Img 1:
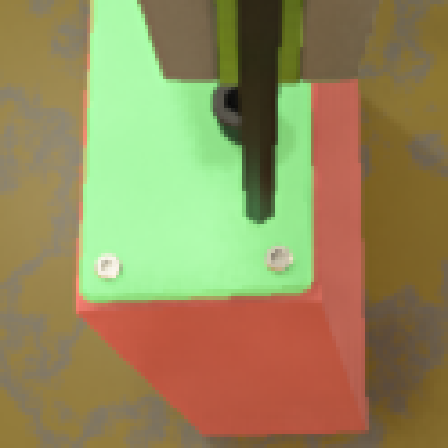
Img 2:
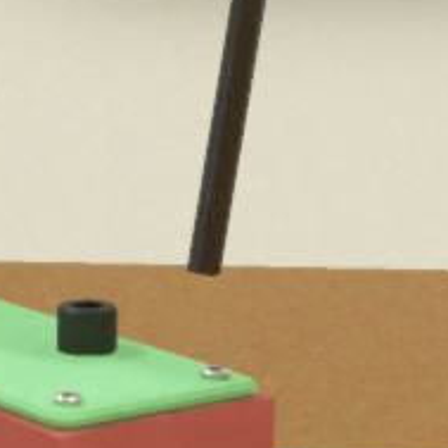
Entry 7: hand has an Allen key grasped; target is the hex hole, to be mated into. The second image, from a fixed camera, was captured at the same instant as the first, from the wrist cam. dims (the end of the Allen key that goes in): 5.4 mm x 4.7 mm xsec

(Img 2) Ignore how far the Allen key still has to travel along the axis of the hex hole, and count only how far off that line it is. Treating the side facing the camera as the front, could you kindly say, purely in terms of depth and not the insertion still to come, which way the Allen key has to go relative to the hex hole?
Toward the back

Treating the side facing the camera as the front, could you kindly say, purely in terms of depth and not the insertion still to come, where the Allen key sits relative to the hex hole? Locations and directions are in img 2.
In front of it

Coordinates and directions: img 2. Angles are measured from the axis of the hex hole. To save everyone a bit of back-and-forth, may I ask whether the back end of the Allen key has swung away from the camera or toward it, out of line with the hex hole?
Away

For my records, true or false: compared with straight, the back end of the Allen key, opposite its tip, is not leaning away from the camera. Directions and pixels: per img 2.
False

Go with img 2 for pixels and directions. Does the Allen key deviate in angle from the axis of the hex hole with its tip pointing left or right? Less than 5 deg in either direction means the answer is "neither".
Left

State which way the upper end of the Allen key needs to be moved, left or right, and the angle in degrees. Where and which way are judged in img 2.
Left, 8 degrees

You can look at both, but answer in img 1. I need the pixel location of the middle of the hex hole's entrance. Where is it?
(239, 99)

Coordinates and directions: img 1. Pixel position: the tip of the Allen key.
(259, 209)

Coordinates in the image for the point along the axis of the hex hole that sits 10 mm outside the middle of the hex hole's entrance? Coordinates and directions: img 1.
(229, 70)

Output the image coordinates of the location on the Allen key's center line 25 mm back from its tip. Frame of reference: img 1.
(259, 145)

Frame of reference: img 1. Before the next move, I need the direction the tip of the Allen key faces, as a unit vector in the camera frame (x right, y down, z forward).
[0.00, 0.25, 0.97]

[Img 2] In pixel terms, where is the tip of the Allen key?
(203, 273)

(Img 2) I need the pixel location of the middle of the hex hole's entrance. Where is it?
(87, 305)

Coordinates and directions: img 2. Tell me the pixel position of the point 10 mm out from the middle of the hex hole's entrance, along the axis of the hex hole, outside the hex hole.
(87, 245)

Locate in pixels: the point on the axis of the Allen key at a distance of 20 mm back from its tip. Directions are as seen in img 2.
(224, 147)

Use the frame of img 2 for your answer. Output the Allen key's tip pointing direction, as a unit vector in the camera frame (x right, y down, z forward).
[-0.14, 0.98, 0.12]

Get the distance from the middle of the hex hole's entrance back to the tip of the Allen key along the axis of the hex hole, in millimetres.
8.8

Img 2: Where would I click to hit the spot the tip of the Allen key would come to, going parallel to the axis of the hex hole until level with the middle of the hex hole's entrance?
(202, 328)

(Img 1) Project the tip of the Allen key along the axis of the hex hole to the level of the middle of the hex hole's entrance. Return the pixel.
(267, 229)

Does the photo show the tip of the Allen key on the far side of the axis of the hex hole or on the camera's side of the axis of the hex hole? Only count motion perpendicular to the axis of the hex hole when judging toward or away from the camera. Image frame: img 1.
Camera's side

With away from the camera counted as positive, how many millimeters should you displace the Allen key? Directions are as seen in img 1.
23.7 mm
